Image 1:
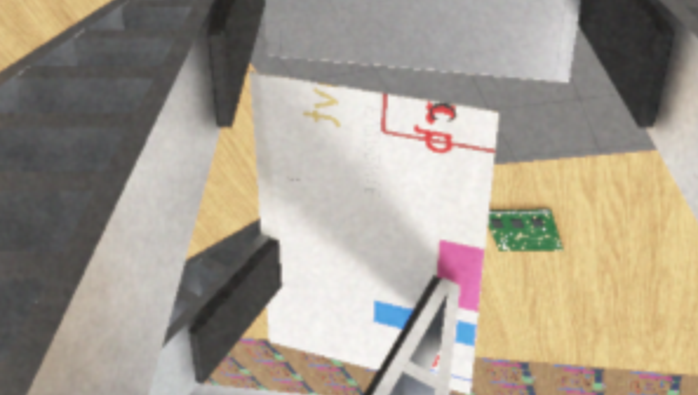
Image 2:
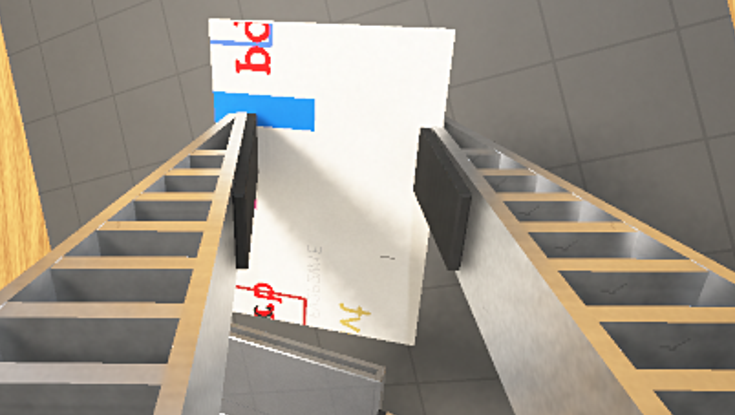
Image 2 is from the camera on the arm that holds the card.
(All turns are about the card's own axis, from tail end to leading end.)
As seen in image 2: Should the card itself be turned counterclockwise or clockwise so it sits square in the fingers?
counterclockwise
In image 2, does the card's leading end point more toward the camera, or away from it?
away
